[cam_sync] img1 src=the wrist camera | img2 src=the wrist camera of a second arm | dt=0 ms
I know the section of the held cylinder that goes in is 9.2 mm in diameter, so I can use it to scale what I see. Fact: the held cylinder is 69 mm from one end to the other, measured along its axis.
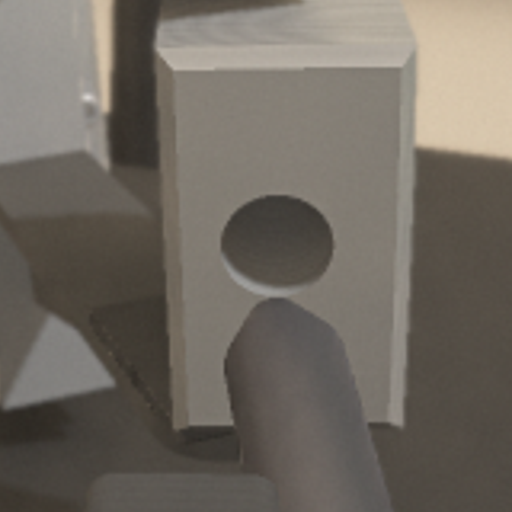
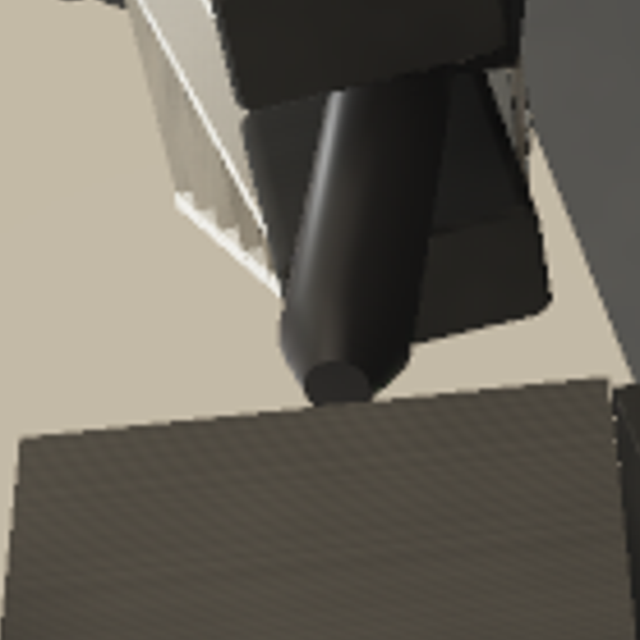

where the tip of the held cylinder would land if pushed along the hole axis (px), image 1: [271, 262]
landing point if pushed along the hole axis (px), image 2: [337, 494]
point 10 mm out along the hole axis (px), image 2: [315, 397]
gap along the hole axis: 10.1 mm
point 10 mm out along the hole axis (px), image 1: [281, 303]
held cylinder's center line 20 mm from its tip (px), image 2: [366, 223]
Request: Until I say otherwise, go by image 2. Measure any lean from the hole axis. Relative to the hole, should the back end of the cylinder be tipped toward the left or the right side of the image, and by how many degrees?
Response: Toward the left side, 6 degrees
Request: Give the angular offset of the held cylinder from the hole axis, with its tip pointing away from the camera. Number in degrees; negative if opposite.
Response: -6
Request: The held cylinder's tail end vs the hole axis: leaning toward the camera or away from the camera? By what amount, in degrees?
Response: 6° away
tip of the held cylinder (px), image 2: [336, 388]
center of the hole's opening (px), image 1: [277, 246]
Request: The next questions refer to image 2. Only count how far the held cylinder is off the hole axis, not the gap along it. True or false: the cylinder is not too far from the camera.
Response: True
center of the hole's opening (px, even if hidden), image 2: [315, 501]
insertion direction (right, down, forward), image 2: [-0.01, 0.72, -0.69]
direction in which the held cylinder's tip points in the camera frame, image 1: [-0.10, -0.64, 0.77]
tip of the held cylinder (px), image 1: [274, 321]
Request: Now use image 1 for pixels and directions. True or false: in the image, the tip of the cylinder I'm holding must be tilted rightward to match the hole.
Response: True
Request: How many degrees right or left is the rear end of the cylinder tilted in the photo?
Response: 6° right.
